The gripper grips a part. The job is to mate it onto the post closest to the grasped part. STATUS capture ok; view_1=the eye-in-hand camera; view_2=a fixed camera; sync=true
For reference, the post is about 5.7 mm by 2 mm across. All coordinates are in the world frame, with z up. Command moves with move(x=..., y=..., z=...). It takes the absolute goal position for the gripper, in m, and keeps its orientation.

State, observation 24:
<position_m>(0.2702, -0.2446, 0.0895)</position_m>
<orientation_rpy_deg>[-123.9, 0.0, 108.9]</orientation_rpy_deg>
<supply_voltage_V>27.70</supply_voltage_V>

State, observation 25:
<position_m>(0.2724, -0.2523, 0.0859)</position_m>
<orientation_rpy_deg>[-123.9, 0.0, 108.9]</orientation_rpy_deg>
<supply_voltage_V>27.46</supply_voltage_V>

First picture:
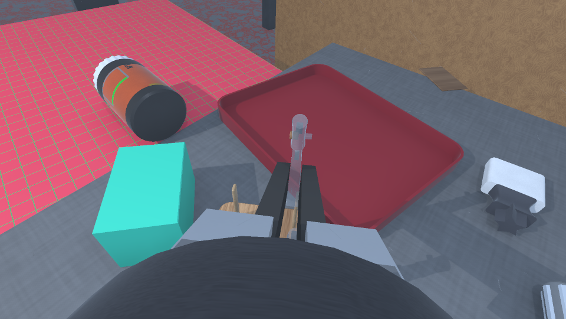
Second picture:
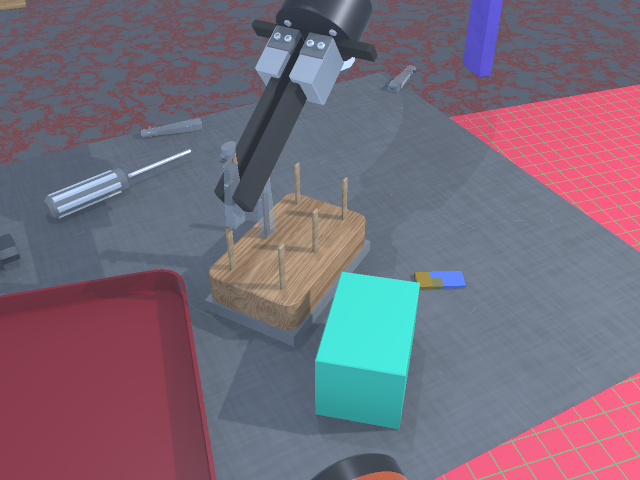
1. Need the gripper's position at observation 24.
(0.2702, -0.2446, 0.0895)
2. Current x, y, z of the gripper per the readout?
(0.2724, -0.2523, 0.0859)
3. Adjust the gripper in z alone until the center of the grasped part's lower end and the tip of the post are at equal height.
move(x=0.2724, y=-0.2523, z=0.0851)
